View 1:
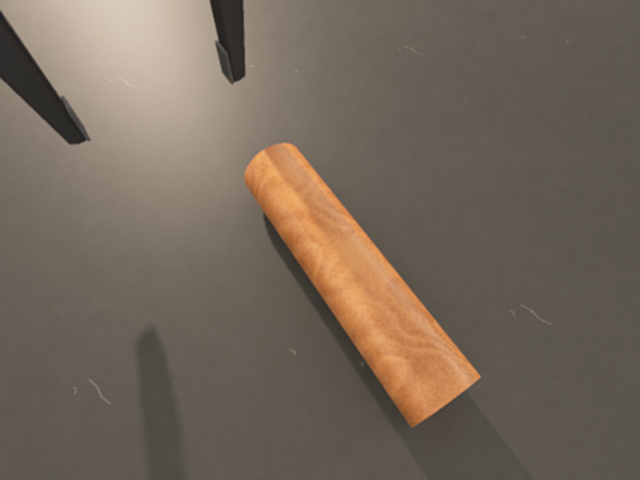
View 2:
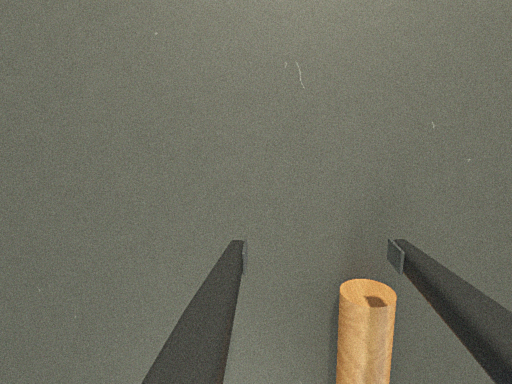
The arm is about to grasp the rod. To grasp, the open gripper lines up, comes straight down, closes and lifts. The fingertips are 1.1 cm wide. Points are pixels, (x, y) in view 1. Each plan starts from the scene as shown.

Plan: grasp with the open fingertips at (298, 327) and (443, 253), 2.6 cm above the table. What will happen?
It slips out of the fingers as they lift.

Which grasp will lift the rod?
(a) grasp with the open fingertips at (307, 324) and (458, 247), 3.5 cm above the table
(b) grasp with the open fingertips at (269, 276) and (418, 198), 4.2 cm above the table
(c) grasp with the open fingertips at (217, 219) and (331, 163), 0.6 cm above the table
(c)

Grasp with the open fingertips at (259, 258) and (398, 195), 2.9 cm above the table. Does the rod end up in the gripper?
No.

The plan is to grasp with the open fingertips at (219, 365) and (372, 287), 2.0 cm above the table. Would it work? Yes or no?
No
